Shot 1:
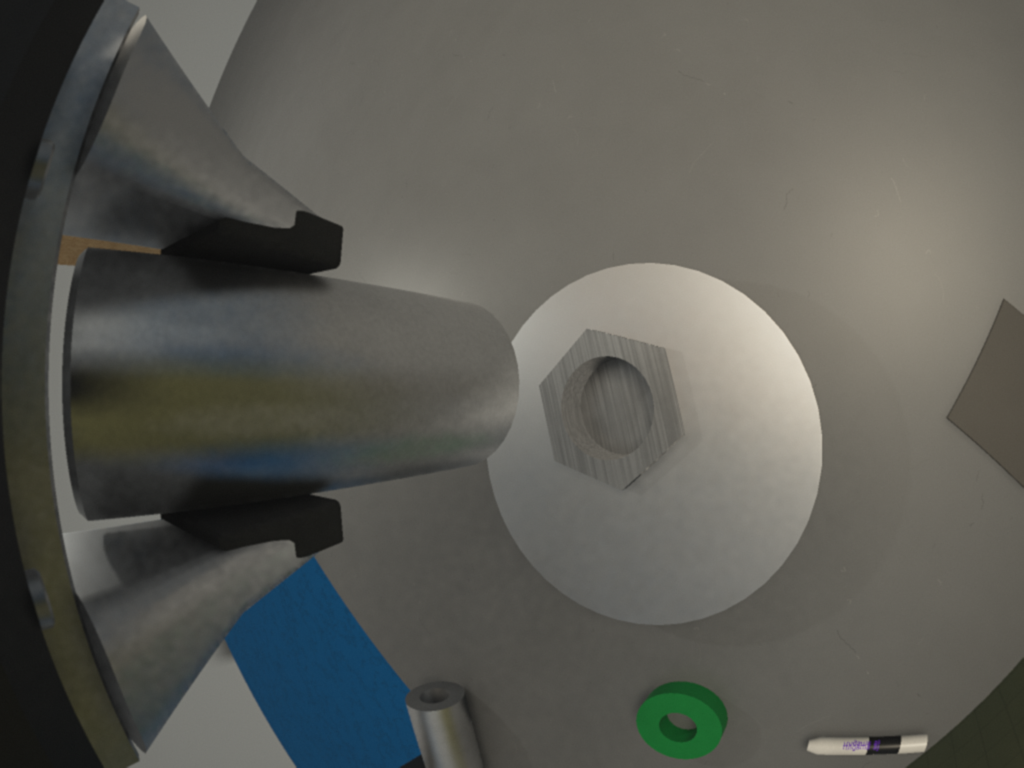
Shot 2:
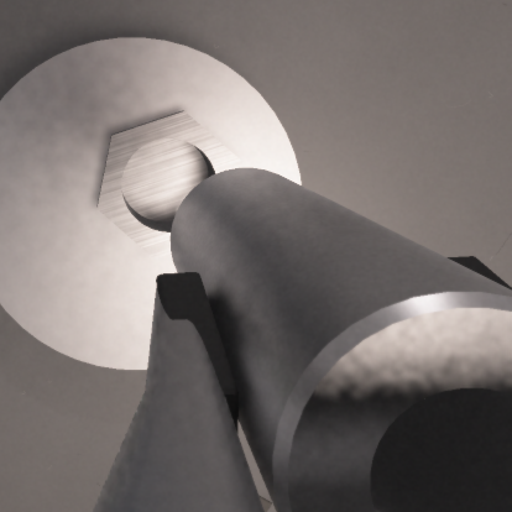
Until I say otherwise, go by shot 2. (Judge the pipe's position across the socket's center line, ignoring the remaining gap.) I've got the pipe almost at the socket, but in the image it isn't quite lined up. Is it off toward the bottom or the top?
top
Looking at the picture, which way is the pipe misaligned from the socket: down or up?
Up
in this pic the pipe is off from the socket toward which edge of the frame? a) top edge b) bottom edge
a
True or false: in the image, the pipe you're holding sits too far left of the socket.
False
